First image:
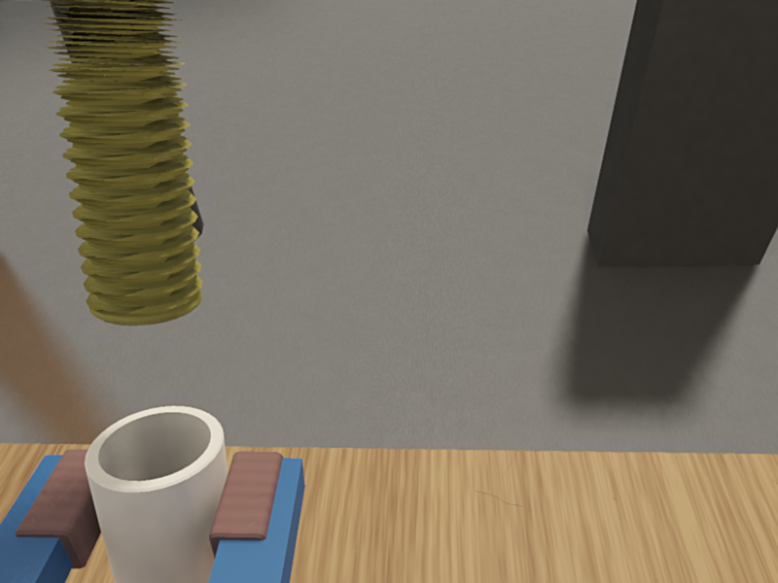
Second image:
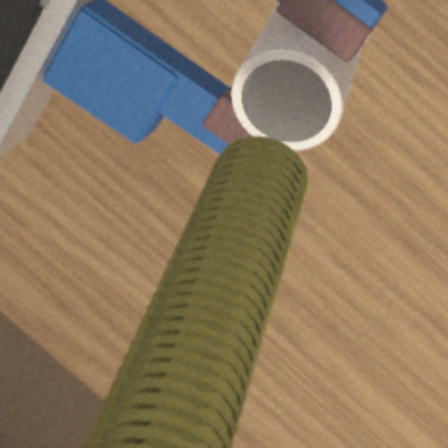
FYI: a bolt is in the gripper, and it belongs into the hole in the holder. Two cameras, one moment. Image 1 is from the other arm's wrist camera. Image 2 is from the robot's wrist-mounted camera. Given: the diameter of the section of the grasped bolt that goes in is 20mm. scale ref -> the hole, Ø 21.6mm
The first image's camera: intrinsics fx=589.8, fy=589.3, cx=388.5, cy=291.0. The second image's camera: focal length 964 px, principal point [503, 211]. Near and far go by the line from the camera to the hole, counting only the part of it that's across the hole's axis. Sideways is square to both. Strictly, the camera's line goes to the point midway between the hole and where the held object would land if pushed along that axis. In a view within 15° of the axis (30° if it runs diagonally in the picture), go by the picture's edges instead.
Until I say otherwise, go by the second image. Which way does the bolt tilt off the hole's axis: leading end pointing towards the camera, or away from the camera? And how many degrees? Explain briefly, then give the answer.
If it were straight, the bolt would be seen about 31° from end-on
It's seen about 33° from end-on
Its tail end leans 33 - 31 = 2° away from the camera, so its leading end points towards the camera
Final answer: 2° towards
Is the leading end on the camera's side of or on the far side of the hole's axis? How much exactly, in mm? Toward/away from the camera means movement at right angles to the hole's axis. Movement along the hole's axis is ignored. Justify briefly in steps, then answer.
The second image: leading end at [262, 174], hole at [286, 102]
The first image: leading end at [147, 303], hole at [156, 443]
Let g be the gap along the axis, d the offset away from the second image's camera, and s the offset to the right in the second image
s ≈ 1.4 mm
In the second image it looks 16.1 mm out along the axis: 0.45 g + 0.89 d - 0.01 s = 16.1
In the first image it looks 25.1 mm out along the axis: 0.8 g - 0.17 d + 0.57 s = 25.1
Solving: g = 30.9 mm, d = 2.5 mm
Final answer: 2.5 mm to the far side
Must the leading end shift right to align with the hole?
No
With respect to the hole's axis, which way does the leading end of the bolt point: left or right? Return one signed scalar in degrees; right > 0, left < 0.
-1
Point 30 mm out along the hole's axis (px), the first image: [132, 311]
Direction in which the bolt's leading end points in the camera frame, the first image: [-0.05, 0.92, 0.39]
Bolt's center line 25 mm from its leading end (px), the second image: [237, 241]
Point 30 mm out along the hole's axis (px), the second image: [261, 160]
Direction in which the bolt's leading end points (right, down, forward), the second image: [-0.02, -0.55, 0.84]
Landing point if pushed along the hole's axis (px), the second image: [288, 113]
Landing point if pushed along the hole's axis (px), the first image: [170, 438]
